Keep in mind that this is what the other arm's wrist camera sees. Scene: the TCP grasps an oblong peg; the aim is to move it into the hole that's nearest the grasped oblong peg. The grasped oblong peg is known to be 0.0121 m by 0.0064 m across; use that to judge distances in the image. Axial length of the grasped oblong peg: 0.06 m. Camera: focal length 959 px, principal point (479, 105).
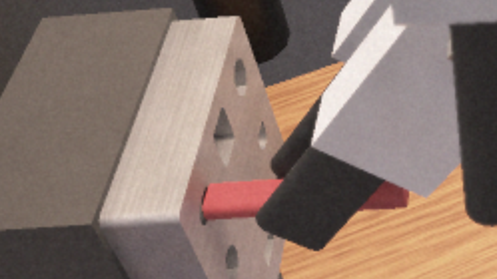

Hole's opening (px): (205, 205)
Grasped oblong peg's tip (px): (208, 201)
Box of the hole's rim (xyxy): [199, 186, 212, 225]
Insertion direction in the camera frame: [-0.99, 0.07, 0.07]
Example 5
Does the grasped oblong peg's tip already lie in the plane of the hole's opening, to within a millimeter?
Yes
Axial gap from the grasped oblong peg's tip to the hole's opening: 0.04 cm
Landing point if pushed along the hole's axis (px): (207, 201)
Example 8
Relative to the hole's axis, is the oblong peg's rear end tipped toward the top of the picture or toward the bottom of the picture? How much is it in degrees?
0°
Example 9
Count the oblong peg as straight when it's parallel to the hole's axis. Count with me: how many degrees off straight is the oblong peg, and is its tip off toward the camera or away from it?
3 degrees, away from the camera.
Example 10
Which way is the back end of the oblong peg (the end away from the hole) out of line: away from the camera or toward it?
Toward it
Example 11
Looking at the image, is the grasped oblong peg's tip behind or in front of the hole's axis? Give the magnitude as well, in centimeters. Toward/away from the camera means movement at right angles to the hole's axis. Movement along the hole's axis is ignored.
0.14 cm behind
